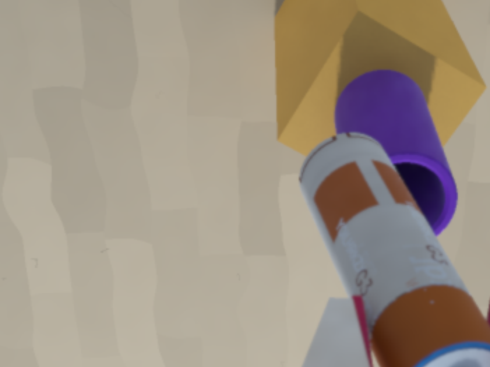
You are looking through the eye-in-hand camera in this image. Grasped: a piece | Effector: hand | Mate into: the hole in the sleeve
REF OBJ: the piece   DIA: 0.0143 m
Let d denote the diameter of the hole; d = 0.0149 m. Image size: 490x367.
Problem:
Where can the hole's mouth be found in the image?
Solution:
(402, 203)
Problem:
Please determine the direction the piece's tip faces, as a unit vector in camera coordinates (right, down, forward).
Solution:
[-0.20, -0.65, 0.73]
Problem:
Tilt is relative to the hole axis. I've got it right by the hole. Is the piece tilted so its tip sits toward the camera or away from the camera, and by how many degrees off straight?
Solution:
Tip toward the camera, 9°
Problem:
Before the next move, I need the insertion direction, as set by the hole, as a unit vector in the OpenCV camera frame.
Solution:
[0.01, -0.58, 0.81]
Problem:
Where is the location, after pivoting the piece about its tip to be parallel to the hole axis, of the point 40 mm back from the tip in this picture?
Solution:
(364, 314)
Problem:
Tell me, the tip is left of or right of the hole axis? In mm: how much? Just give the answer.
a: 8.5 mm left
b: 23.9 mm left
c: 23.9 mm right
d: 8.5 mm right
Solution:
a
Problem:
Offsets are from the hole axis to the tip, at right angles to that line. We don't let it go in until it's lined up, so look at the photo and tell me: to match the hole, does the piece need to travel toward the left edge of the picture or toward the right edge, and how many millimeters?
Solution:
Toward the right edge, 8.5 mm
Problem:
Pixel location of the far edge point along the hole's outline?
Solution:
(409, 239)
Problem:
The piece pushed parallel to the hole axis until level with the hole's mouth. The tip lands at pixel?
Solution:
(338, 141)
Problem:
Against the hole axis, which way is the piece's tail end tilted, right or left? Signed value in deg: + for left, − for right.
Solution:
-10
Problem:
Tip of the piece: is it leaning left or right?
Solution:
Left.
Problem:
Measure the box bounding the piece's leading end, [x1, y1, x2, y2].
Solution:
[298, 131, 386, 211]
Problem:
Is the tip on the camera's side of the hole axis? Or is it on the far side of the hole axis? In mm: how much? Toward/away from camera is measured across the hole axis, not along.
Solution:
Camera's side, 13.9 mm
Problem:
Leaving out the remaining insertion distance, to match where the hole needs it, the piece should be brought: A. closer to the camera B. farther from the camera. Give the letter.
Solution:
B
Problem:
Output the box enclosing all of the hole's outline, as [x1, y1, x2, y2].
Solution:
[359, 164, 445, 240]
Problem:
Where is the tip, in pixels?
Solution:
(342, 172)
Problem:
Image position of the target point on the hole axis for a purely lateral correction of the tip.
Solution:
(411, 236)
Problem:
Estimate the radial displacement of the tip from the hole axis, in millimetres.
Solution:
16.3 mm
